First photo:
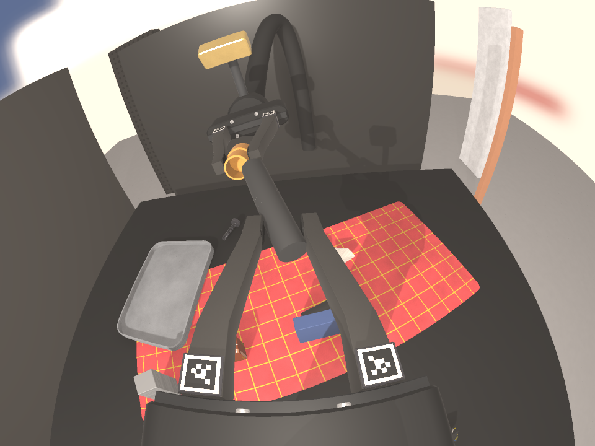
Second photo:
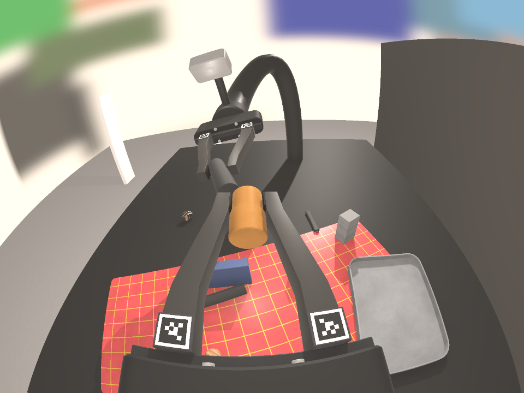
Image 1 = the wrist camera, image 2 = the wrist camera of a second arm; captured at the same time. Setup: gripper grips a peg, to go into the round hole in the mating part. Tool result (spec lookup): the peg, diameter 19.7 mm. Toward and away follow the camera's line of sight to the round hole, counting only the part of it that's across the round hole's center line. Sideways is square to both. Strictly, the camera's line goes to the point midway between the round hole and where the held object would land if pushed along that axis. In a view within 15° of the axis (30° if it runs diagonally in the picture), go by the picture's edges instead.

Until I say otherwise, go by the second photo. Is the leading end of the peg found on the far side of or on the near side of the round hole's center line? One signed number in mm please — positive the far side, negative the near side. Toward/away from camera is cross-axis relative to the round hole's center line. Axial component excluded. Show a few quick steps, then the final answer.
The second photo: tip at [229, 194], round hole at [247, 196]
The first photo: tip at [252, 168], round hole at [236, 167]
Let g be the gap along the axis, d the offset away from the second photo's camera, and s the offset to the right in the second photo
s ≈ -14.4 mm
In the second photo it looks 1.7 mm out along the axis: 0.71 g - 0.71 d - 0.04 s = 1.7
In the first photo it looks -5.6 mm out along the axis: 0.36 g + 0.64 d + 0.68 s = -5.6
Solving: g = 5.2 mm, d = 3.6 mm
Answer: 3.6
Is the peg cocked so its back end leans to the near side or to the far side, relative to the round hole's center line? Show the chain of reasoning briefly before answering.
Tip at [229, 194]
50 mm back along its center line: [221, 176]
If it were straight, that would be at [232, 159]
The difference has a component of 14.3 px to the far side
At about 0.78 px/mm, that's 14.3 / 0.78 = 18.3 mm
Its back end leans asin(18.3 / 50) = 21° that way, so its tip points to the near side
Answer: far side
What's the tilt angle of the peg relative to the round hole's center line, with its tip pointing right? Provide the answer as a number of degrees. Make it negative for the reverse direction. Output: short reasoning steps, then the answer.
Tip at [229, 194]
50 mm back along its center line: [221, 176]
If it were straight, that would be at [232, 159]
The difference has a component of 10.9 px left
At about 0.98 px/mm, that's 10.9 / 0.98 = 11.1 mm
Its back end leans asin(11.1 / 50) = 13° that way, so its tip points right
Answer: 13
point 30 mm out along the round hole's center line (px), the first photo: [230, 180]
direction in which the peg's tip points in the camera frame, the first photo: [-0.39, -0.71, 0.59]
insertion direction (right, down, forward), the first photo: [-0.08, -0.54, 0.84]
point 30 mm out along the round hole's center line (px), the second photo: [246, 172]
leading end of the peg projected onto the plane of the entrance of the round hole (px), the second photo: [229, 199]
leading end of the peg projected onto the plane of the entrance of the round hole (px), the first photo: [253, 166]
